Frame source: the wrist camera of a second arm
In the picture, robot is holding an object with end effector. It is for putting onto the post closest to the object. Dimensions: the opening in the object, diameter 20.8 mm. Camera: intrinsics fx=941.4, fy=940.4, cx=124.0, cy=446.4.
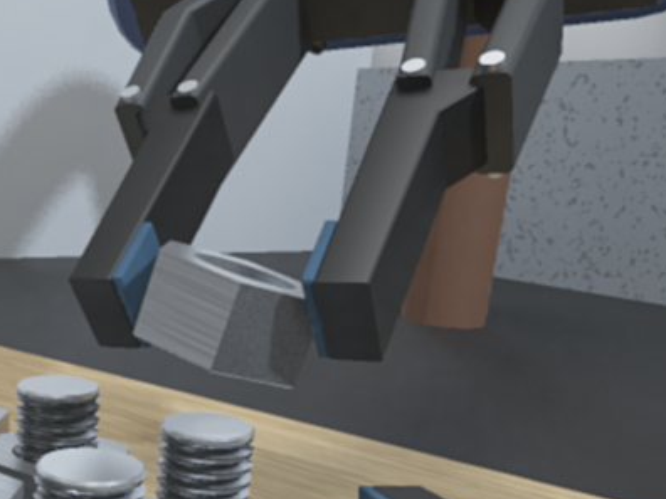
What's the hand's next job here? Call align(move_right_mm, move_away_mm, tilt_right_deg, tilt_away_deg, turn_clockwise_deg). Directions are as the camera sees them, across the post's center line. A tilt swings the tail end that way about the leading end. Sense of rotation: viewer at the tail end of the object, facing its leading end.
align(-0.3, 0.1, -14, 0, 0)
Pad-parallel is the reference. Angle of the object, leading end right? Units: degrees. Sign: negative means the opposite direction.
-19
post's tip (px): (207, 424)
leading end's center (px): (215, 352)
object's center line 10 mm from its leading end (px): (232, 304)
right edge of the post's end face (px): (252, 428)
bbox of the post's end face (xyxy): [163, 412, 252, 438]
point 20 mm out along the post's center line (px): (216, 327)
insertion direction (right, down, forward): [-0.05, 0.95, 0.31]
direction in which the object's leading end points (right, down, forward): [-0.29, 0.90, 0.32]
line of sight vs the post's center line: 74 degrees
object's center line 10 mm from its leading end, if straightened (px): (220, 302)
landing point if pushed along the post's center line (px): (209, 424)
